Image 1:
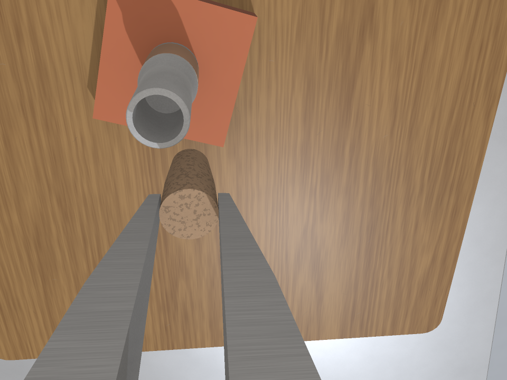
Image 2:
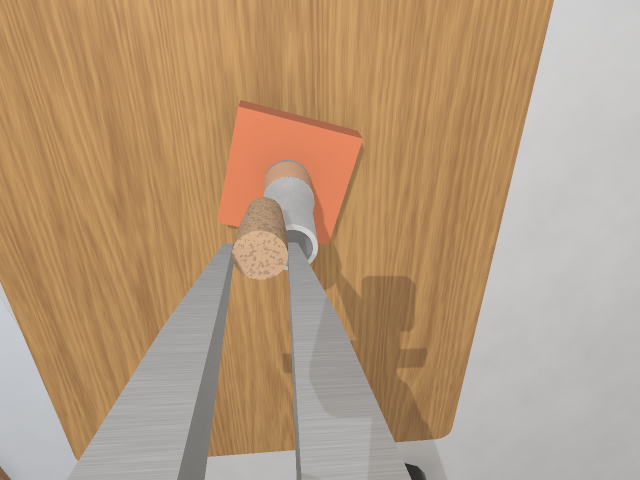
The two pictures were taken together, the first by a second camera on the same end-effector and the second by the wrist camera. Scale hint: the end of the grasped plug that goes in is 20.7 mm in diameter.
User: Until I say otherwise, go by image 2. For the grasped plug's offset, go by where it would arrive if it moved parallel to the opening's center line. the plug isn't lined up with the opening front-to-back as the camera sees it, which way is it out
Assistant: forward, toward the camera
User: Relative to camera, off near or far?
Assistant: Near
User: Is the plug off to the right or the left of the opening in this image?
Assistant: The left
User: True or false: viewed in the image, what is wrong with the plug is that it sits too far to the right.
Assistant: False
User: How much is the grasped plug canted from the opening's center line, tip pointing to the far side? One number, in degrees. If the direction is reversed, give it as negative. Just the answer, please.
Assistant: +1
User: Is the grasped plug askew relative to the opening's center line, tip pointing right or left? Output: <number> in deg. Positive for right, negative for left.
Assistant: +1
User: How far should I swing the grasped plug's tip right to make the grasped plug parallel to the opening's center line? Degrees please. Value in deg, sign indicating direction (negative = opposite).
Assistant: -1
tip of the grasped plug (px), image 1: (190, 165)
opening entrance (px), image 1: (158, 119)
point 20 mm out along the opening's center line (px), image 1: (153, 136)
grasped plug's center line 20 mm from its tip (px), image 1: (189, 187)
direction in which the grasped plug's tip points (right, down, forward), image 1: [-0.11, -0.48, 0.87]
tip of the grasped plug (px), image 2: (264, 213)
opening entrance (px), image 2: (291, 248)
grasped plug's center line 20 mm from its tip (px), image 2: (262, 231)
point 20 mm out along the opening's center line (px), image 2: (293, 270)
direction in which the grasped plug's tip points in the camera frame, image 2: [-0.07, -0.46, 0.89]
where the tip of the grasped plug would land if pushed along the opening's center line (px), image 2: (264, 211)
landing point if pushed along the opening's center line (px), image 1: (190, 163)
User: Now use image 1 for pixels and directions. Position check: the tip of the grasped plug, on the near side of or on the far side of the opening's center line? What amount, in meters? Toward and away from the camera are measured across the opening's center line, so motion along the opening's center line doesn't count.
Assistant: 0.018 m to the far side
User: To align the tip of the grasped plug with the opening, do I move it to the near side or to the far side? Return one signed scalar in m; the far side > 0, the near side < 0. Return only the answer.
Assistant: -0.018
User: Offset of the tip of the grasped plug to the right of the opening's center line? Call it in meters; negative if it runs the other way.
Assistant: +0.017
